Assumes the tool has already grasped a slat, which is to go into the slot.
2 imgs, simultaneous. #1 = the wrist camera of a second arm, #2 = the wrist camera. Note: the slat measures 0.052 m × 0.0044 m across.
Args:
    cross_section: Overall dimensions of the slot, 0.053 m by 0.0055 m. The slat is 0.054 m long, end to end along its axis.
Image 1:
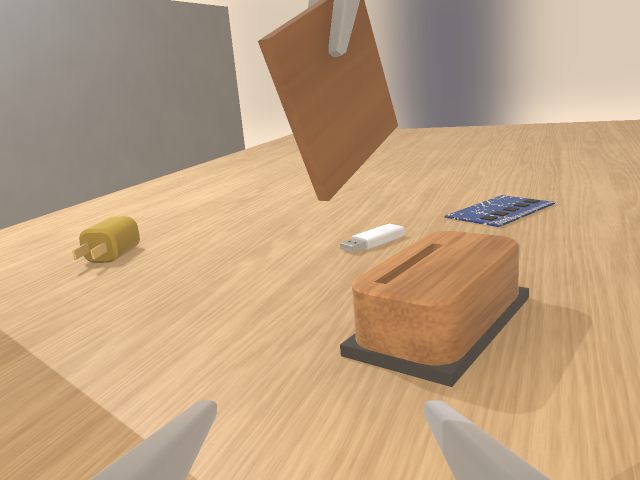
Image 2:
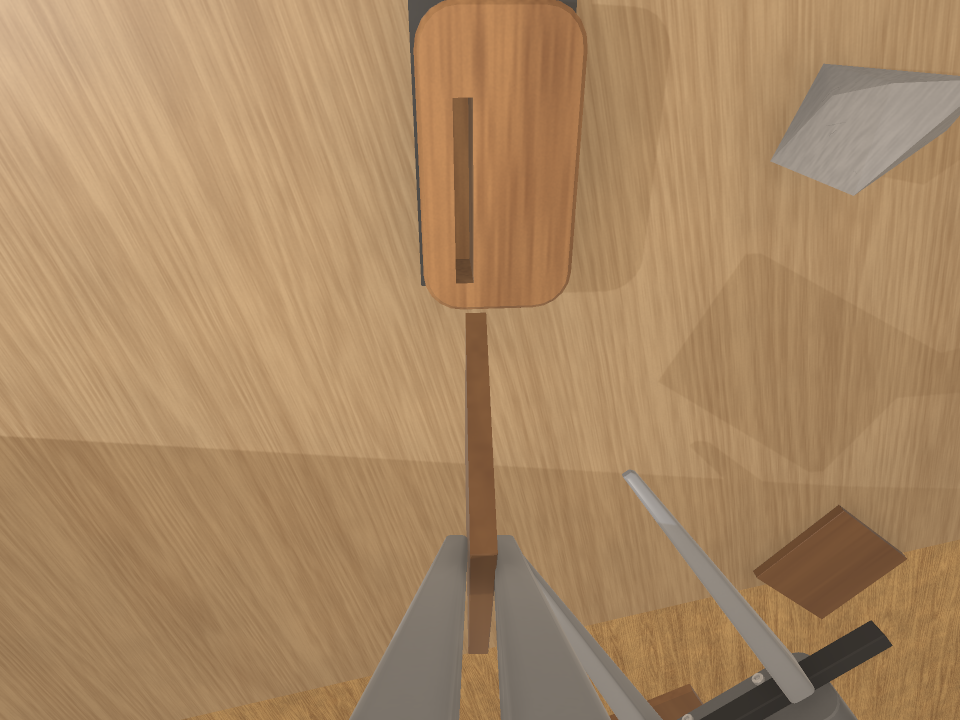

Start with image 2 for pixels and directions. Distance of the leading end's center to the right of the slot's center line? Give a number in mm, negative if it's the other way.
-5.1
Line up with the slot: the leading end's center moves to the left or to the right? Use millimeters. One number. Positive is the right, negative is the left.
+5.1
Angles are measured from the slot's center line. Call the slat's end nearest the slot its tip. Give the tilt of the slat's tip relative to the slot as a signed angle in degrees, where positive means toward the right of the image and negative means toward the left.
+5°
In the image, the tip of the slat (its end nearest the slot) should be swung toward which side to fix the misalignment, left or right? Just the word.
left
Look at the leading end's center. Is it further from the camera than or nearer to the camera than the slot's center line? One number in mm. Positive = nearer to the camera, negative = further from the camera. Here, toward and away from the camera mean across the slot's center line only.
-33.3
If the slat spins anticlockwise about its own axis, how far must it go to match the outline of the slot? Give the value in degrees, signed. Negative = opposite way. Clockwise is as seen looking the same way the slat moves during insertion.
0
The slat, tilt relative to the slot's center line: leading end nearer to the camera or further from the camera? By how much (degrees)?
Nearer, 20 deg
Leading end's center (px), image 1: (361,160)
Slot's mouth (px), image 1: (411,261)
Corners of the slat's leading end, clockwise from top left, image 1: (388,126), (398,126), (329,201), (318,201)
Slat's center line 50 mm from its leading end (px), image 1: (316,20)
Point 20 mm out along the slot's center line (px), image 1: (409,216)
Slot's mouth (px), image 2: (463,197)
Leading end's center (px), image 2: (474,387)
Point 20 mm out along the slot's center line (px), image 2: (468,217)
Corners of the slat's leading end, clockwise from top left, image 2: (465,312), (486,312), (481,445), (464,446)
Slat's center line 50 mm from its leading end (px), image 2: (480,591)
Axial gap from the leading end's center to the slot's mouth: 49.5 mm
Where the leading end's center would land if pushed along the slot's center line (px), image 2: (463,304)
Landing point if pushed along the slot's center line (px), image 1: (369,289)
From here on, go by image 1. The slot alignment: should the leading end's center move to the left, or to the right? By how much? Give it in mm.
Right, 17.5 mm
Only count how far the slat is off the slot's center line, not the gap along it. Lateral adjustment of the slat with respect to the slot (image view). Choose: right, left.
Right
